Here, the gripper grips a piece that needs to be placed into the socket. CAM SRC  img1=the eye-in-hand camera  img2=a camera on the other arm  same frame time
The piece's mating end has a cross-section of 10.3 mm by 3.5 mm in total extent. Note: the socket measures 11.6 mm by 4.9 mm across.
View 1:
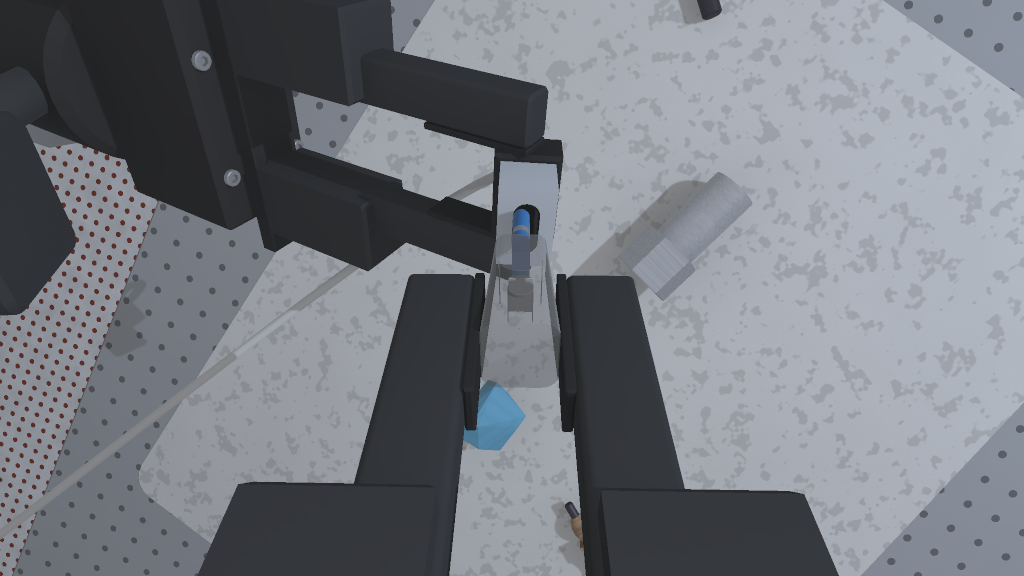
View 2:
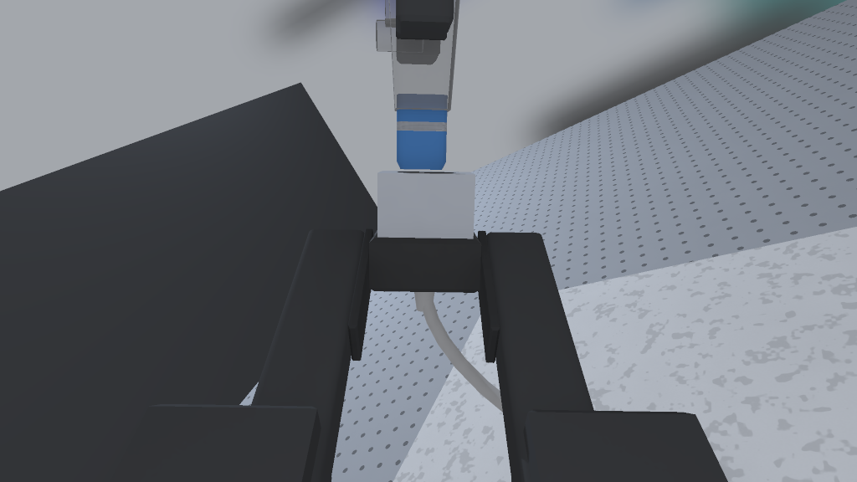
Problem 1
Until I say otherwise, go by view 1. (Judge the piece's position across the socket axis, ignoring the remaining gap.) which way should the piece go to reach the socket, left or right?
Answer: right
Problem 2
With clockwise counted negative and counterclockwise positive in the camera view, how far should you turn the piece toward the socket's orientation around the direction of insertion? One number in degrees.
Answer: -3.3°
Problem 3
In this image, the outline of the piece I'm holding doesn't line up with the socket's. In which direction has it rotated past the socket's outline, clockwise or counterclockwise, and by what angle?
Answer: Counterclockwise, 3.3°.
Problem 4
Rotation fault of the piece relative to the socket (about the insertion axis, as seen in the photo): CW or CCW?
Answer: CCW
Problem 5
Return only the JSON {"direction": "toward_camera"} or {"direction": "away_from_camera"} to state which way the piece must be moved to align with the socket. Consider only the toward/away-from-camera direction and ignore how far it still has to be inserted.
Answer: {"direction": "away_from_camera"}
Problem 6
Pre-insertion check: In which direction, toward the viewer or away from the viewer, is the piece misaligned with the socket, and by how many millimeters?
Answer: Toward the viewer, 1.1 mm
